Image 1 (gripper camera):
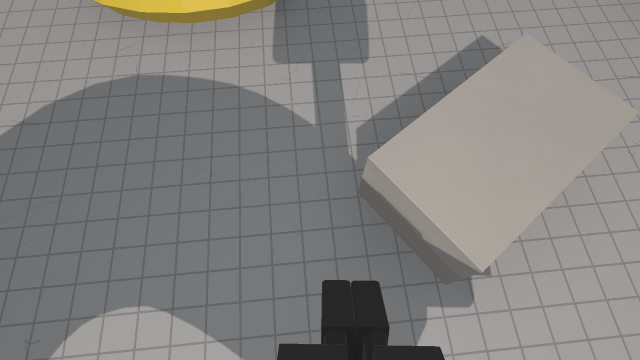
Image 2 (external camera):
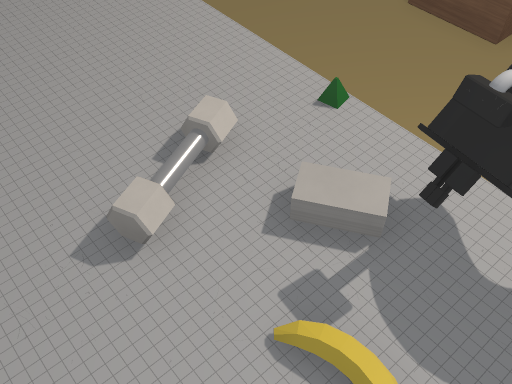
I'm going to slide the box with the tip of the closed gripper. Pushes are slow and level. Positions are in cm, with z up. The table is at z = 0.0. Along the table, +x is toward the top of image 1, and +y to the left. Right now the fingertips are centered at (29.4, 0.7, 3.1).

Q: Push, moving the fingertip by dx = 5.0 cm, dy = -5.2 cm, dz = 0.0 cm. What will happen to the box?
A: It slides along with almost no turn.

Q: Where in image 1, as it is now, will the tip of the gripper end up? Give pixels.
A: (480, 165)

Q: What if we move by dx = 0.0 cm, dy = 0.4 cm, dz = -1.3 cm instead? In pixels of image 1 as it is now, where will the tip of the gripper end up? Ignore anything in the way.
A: (335, 306)
